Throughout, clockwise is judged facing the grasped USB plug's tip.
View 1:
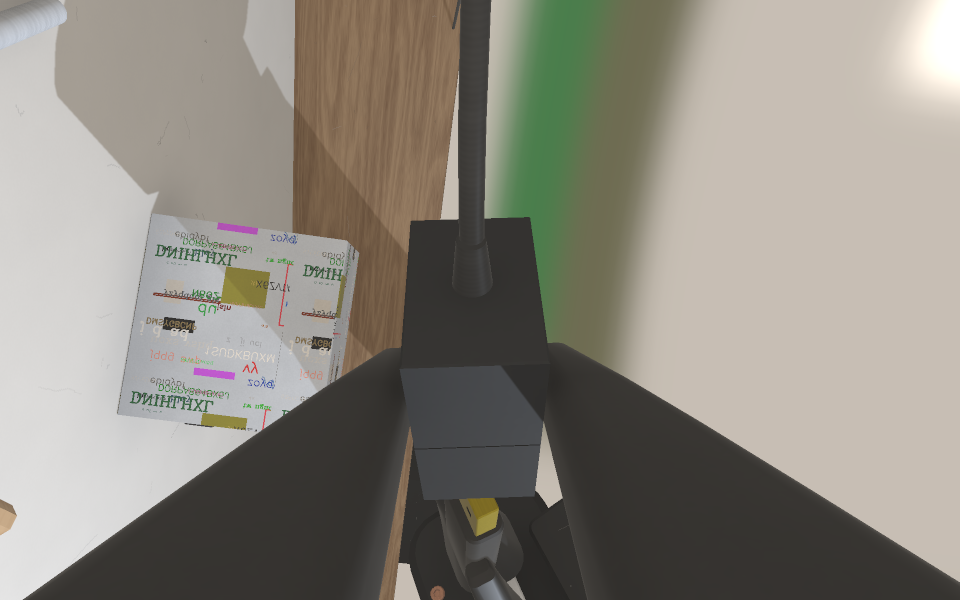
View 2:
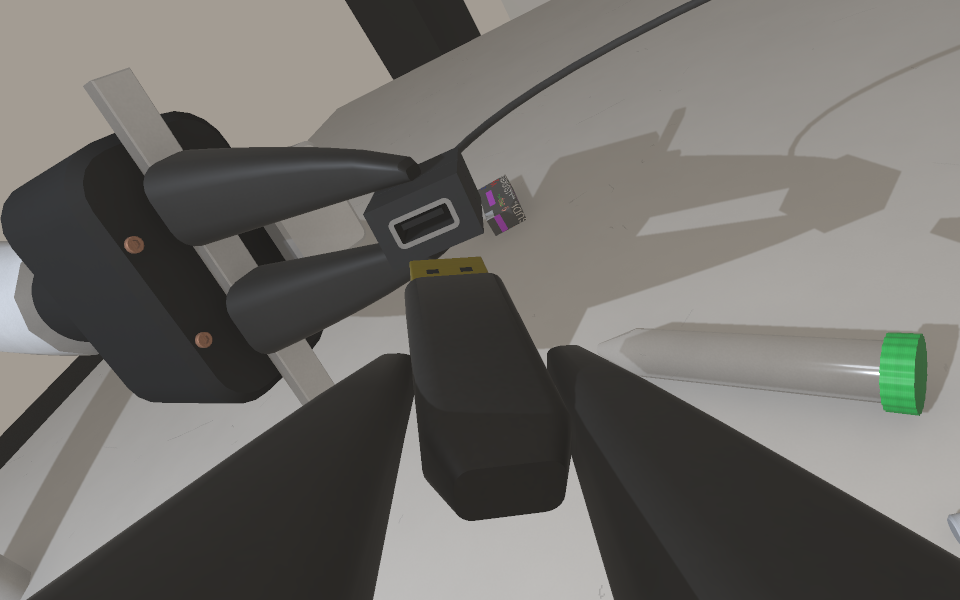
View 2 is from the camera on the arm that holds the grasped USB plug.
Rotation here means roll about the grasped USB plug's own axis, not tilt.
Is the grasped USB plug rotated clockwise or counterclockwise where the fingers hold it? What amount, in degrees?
counterclockwise, 1.9°
